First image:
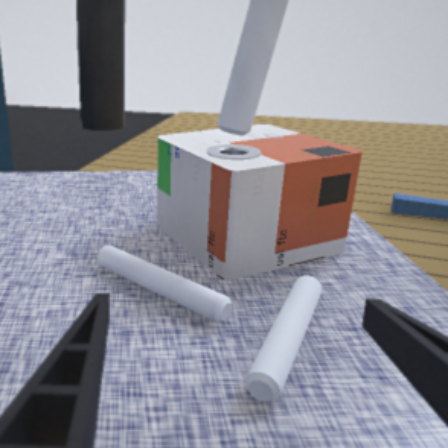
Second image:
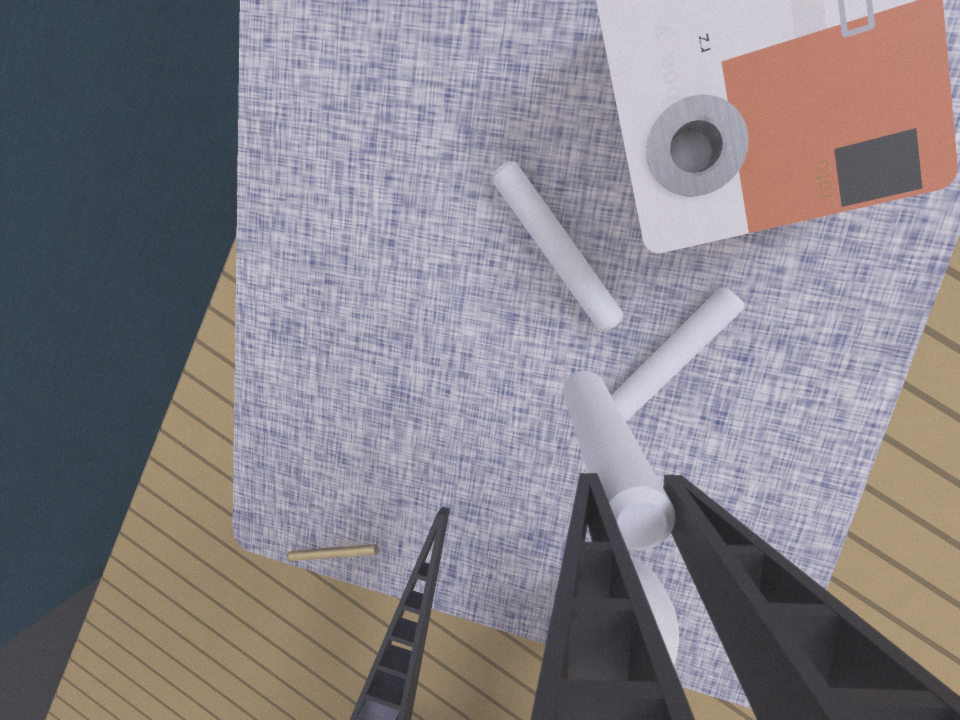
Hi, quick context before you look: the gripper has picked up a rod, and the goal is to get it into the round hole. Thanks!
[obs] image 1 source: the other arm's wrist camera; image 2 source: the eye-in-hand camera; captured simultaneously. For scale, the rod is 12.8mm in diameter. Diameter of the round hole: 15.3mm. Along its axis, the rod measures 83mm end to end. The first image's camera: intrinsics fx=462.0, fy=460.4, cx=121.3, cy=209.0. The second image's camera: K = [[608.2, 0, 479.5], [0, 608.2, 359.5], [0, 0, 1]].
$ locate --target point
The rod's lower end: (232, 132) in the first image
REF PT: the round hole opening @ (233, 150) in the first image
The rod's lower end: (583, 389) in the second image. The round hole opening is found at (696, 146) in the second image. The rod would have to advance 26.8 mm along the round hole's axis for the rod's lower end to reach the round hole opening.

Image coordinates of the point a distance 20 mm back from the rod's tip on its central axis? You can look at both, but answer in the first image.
(247, 79)
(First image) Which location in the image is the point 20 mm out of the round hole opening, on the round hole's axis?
(235, 114)
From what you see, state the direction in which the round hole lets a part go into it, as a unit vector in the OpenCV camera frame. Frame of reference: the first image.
[0.02, 0.93, 0.37]
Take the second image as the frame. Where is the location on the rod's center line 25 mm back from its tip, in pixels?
(595, 416)
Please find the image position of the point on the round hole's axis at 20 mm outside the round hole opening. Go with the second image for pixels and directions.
(701, 141)
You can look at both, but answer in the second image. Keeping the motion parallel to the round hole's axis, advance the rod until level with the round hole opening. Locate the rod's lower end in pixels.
(591, 365)
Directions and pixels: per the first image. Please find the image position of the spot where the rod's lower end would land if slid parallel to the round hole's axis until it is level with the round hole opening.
(227, 198)
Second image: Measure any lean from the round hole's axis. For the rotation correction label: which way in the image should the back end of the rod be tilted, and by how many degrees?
Left, 12.9°
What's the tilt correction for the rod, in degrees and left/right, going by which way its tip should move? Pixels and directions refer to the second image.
12.9° right
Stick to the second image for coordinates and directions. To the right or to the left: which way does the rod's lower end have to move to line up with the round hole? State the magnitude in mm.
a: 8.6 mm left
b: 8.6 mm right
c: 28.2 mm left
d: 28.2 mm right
d
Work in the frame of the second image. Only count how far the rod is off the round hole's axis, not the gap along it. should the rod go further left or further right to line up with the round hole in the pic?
further right
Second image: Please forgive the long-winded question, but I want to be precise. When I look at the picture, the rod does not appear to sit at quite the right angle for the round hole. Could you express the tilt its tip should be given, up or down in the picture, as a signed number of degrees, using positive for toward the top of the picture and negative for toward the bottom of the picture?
+1.6°
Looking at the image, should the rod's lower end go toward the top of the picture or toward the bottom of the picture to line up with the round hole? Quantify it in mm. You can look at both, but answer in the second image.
71.9 mm up
